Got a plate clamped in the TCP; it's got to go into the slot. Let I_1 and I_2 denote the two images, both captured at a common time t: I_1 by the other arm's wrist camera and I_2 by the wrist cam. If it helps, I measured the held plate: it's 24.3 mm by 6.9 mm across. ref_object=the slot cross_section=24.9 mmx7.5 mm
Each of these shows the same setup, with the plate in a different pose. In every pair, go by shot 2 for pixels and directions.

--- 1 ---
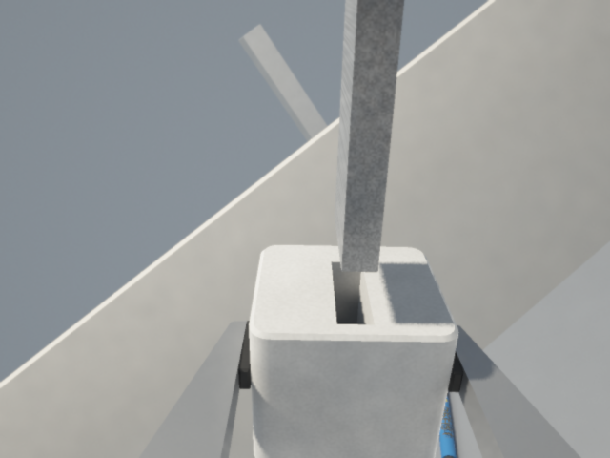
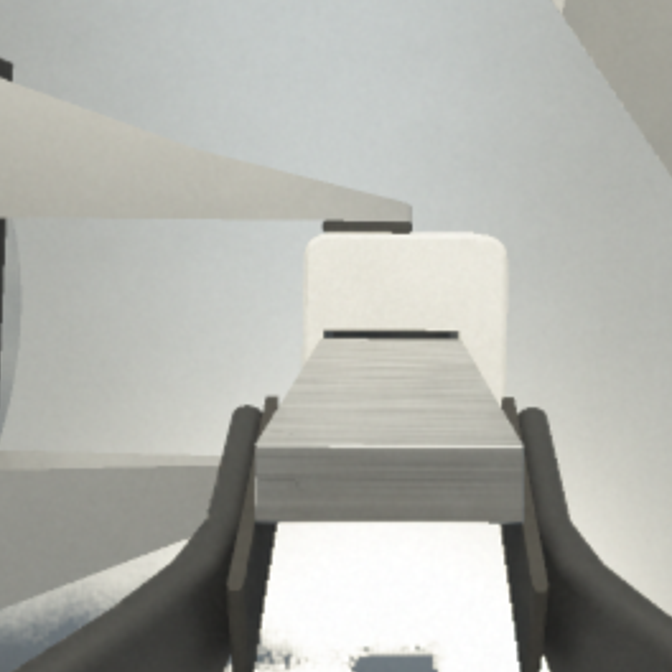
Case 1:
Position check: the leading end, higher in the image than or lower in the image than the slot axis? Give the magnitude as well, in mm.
0.0 mm
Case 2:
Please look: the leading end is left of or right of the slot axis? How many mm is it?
0.0 mm
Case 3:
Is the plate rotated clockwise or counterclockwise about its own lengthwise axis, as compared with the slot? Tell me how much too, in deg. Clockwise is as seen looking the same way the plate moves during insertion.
0°

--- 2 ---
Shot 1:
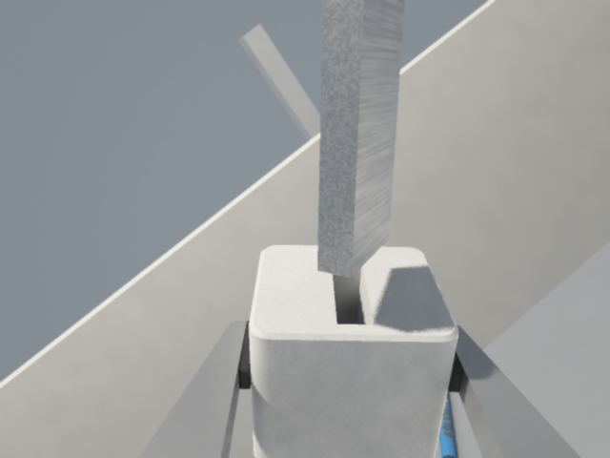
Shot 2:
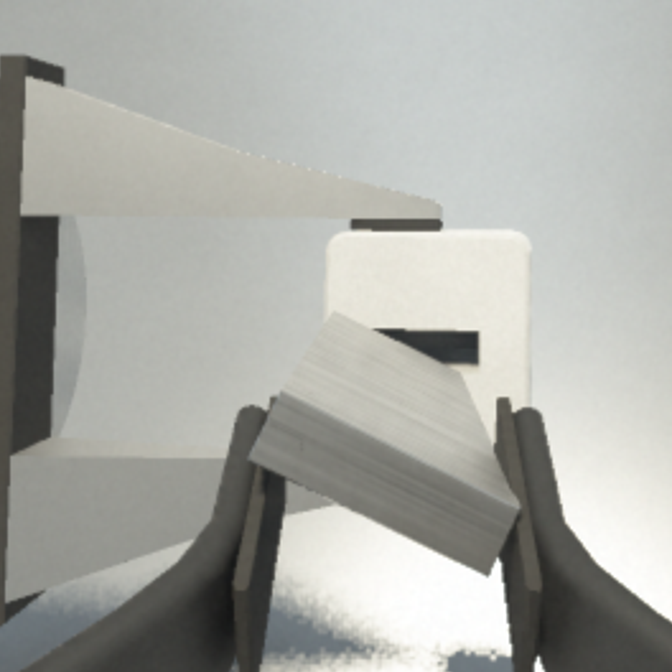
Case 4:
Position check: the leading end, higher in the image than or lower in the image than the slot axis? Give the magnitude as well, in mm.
lower, 0.3 mm
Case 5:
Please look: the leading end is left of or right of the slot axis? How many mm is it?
left, 2.6 mm
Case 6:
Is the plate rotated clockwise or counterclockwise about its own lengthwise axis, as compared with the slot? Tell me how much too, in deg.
clockwise, 25°

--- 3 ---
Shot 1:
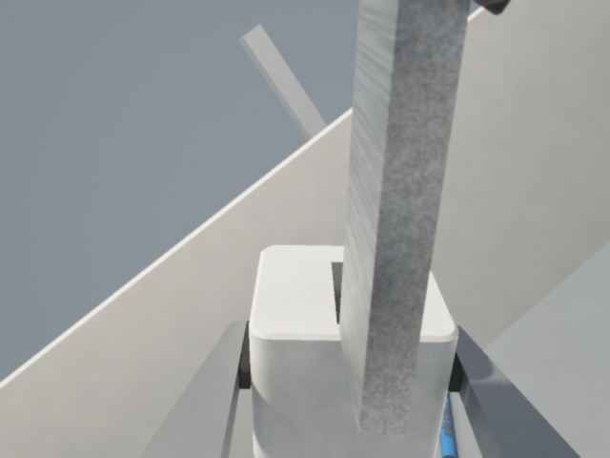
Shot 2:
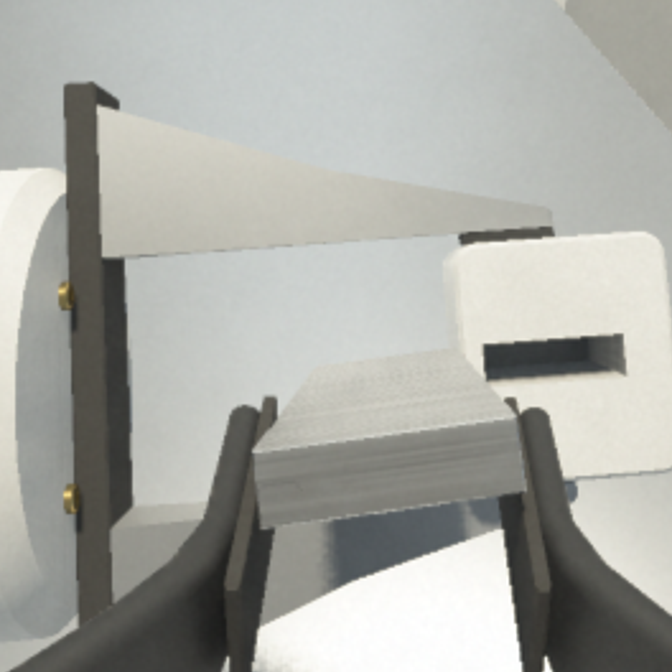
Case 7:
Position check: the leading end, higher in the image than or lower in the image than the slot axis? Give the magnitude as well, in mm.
lower, 2.5 mm
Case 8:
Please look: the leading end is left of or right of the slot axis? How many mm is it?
left, 28.9 mm
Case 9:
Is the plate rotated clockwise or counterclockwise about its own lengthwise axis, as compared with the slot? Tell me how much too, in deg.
counterclockwise, 3°
